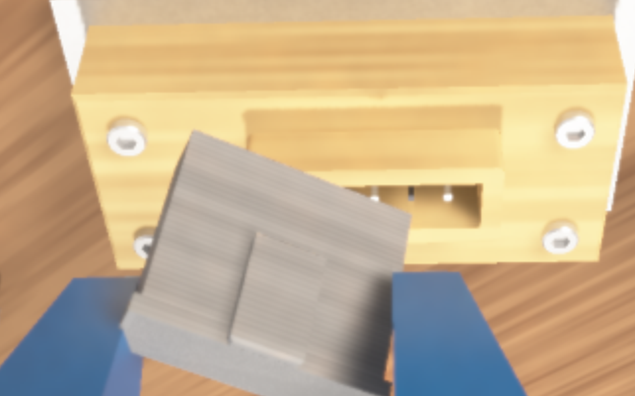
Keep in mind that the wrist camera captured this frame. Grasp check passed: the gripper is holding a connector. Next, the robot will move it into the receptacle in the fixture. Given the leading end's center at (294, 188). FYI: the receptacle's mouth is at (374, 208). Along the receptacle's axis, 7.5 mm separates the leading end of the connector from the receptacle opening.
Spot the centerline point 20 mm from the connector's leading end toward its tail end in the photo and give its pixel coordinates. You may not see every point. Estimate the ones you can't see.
(255, 352)

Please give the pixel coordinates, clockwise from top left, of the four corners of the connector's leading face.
(194, 126), (412, 212), (386, 244), (176, 163)

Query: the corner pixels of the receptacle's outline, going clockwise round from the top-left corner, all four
(265, 187), (483, 183), (480, 228), (271, 231)

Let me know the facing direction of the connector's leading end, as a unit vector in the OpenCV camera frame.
[0.15, -0.82, 0.55]

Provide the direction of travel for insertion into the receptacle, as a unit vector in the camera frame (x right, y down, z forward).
[0.00, -0.75, 0.67]

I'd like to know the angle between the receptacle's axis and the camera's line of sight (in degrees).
44.2°

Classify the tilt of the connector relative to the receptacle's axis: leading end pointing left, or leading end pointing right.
right

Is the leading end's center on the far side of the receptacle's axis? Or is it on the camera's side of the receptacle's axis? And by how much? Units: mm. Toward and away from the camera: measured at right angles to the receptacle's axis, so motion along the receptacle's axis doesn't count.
camera's side, 10 mm

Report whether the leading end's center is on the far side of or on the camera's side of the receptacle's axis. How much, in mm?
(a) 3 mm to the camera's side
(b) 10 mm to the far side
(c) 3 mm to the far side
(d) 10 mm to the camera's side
d

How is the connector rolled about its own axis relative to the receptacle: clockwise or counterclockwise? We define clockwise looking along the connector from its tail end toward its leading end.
clockwise

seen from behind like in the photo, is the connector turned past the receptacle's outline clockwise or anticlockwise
clockwise

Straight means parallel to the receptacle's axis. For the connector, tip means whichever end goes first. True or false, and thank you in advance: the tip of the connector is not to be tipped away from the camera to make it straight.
False

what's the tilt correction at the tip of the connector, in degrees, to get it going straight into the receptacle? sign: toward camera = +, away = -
-8.3°

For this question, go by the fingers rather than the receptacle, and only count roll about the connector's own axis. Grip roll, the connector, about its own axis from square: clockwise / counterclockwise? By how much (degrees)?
clockwise, 24.8°

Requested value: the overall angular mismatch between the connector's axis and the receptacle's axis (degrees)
11.7°
